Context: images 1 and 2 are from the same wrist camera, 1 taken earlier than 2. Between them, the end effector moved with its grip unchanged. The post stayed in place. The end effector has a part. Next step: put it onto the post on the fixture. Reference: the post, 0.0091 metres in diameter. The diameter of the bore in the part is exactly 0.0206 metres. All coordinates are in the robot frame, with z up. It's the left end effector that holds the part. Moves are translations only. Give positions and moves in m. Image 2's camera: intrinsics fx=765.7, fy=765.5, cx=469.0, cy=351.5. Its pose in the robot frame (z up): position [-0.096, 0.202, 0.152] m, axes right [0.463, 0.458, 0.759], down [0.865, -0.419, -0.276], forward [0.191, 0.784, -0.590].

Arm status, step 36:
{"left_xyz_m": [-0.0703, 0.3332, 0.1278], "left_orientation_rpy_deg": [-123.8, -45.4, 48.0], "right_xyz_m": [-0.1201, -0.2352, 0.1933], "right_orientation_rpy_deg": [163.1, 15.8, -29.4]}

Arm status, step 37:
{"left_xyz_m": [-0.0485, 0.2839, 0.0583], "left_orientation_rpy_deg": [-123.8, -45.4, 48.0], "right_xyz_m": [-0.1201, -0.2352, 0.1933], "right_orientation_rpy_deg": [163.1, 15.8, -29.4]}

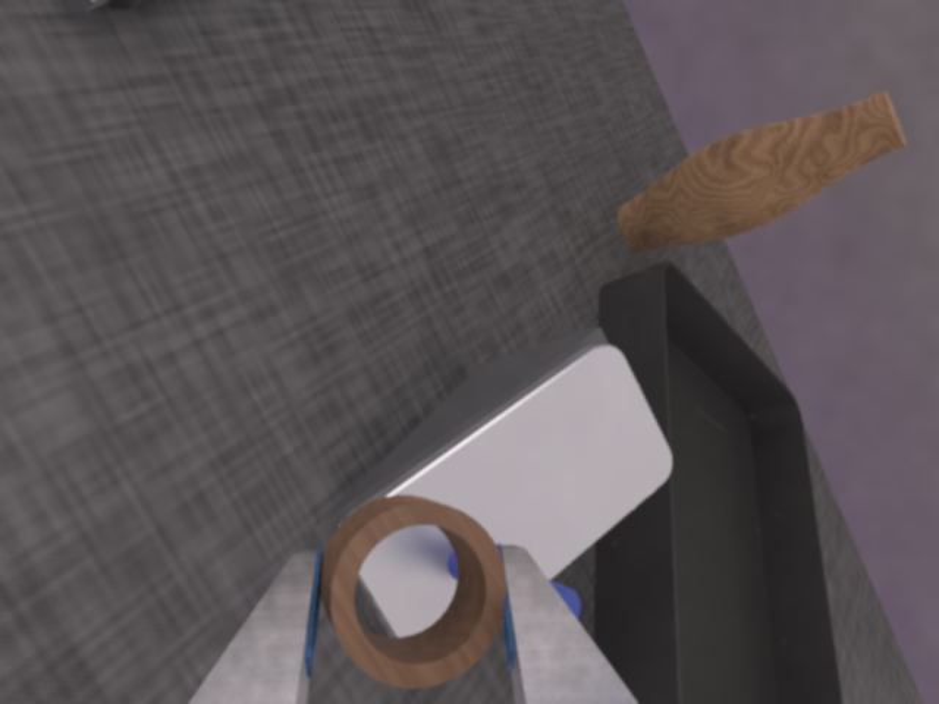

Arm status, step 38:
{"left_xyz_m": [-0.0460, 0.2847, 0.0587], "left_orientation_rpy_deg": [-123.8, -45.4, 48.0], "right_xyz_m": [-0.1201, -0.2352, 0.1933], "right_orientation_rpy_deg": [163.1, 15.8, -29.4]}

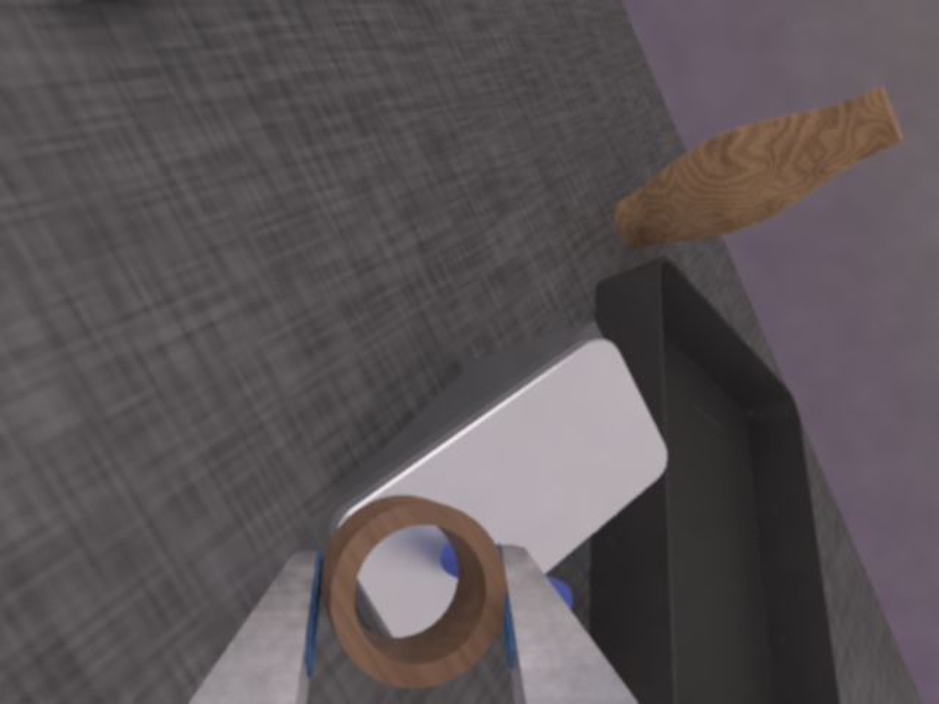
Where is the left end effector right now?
[-0.0460, 0.2847, 0.0587]
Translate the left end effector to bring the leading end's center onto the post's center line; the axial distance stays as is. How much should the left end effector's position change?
[0.0283, 0.0221, 0.0121]
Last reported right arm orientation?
[163.1, 15.8, -29.4]
